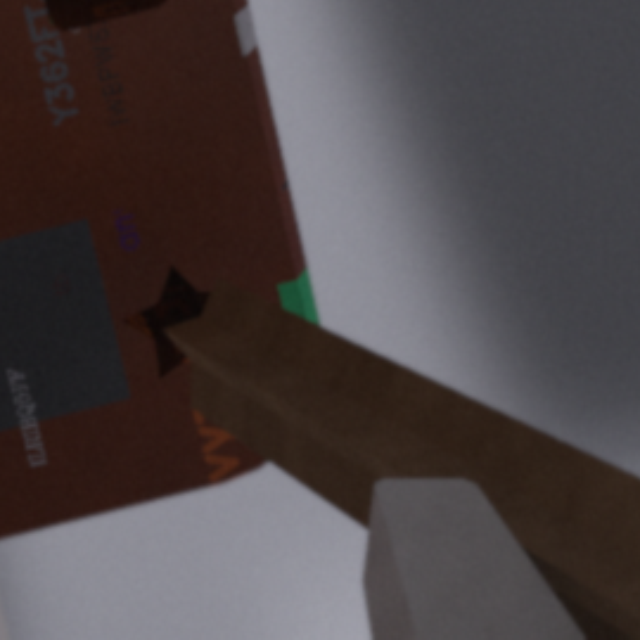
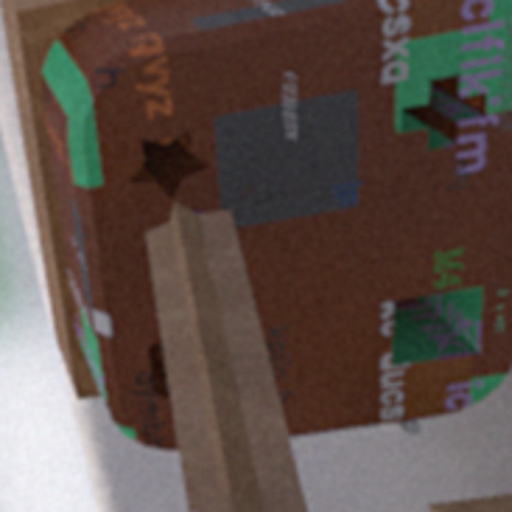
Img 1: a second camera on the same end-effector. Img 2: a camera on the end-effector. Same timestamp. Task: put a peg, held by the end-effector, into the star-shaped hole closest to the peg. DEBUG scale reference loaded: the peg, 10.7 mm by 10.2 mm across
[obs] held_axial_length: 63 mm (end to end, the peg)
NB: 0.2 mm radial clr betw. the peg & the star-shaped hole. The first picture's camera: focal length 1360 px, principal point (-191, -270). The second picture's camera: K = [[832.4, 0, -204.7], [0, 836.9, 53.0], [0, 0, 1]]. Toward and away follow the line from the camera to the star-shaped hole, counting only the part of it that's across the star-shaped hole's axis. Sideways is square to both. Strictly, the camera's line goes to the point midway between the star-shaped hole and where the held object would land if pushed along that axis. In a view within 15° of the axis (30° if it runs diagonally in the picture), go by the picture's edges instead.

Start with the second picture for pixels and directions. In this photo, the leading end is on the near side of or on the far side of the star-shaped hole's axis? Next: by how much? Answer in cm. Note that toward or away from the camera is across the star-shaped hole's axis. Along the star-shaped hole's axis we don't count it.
Far side, 0.30 cm
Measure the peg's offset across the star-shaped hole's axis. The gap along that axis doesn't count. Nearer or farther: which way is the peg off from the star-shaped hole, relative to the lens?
Farther
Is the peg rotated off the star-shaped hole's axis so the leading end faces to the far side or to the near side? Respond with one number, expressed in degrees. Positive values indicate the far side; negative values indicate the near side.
-7.0
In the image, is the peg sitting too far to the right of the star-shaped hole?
No
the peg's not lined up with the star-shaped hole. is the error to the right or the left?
to the left
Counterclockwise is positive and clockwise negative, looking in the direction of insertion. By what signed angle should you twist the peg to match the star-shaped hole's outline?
+14.6°
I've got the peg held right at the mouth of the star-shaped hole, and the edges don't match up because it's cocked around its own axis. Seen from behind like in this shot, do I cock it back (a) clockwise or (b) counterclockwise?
b
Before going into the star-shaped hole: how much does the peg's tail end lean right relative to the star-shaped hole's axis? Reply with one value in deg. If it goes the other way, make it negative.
-17.8
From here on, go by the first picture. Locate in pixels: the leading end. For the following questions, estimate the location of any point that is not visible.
(218, 344)
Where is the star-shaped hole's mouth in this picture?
(185, 323)
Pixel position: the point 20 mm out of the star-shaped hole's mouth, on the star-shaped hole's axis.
(260, 465)
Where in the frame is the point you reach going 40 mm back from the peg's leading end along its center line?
(550, 534)
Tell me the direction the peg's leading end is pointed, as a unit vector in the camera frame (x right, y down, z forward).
[-0.18, 0.16, 0.97]
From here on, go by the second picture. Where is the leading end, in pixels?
(191, 225)
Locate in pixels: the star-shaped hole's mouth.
(168, 163)
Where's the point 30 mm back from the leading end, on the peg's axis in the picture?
(238, 449)
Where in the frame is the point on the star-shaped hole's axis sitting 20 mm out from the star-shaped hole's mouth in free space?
(231, 247)
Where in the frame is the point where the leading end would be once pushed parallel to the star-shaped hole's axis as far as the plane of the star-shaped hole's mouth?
(164, 187)
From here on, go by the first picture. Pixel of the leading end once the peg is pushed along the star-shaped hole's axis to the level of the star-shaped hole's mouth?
(185, 284)
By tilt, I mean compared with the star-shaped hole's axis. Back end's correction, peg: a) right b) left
b
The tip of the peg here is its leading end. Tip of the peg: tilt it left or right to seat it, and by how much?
Right by 16.1°
